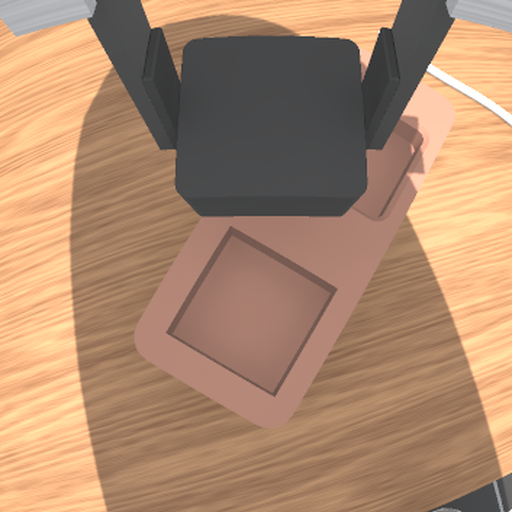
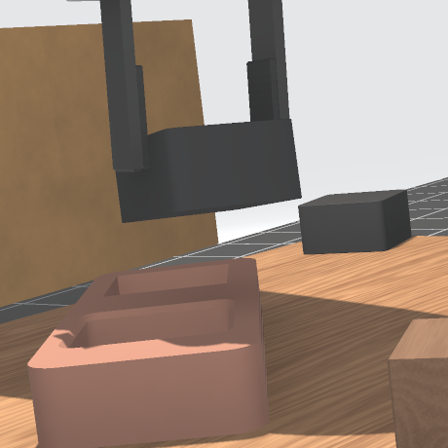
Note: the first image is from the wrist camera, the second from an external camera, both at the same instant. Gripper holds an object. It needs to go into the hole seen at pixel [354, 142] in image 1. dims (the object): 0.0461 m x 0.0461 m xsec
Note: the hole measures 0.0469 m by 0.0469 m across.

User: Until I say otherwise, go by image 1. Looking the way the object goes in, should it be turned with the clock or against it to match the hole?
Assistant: With it

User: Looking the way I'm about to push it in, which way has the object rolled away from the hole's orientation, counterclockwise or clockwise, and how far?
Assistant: Counterclockwise, 31°.

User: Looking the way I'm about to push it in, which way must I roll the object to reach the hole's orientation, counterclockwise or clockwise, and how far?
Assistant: Clockwise, 31°.

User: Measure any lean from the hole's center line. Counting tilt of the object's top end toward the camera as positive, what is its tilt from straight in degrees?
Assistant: 8°

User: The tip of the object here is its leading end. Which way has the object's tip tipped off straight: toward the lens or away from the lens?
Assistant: Away from the lens, by 8°.

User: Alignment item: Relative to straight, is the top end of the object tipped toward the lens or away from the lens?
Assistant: The top end is tipped 8° toward the lens.

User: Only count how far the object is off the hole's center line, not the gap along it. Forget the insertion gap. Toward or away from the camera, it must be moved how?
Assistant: Away from the camera

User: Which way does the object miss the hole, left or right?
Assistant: left

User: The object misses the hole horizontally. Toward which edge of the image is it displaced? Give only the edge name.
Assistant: left
